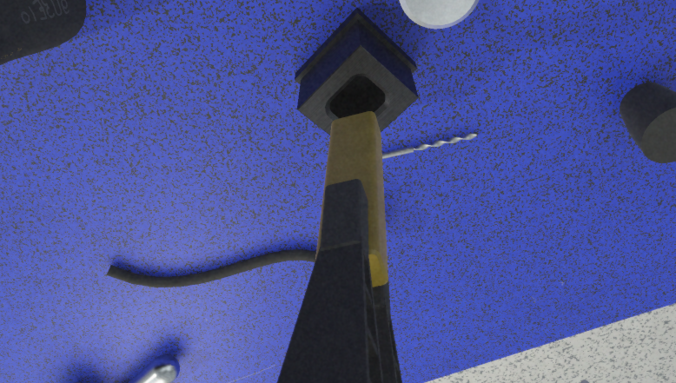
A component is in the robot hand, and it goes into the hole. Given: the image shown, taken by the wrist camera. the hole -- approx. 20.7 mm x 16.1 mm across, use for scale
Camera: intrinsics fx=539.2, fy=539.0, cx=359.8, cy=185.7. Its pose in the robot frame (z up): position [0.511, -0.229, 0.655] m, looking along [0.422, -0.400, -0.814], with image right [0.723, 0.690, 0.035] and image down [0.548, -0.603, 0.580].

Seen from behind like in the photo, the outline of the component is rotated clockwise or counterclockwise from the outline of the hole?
clockwise
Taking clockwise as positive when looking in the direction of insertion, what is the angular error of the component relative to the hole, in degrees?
30.6°
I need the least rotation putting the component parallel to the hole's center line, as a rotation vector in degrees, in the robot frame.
[0, 3, 0]
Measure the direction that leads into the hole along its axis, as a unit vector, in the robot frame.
[0.00, 0.00, -1.00]
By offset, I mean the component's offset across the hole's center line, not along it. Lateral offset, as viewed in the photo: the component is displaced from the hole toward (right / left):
Left
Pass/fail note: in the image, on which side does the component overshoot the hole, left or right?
Left
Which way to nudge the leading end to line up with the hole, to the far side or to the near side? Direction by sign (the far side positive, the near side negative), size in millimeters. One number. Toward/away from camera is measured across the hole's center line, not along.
0.3
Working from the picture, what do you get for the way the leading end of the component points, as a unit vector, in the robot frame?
[0.06, 0.00, -1.00]
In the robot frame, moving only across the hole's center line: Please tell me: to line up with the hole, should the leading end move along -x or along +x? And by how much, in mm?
+x, 0.9 mm
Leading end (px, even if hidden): (356, 128)
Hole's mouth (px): (357, 104)
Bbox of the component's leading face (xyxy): [332, 111, 379, 145]
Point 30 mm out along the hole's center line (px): (360, 143)
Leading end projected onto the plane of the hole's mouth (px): (355, 103)
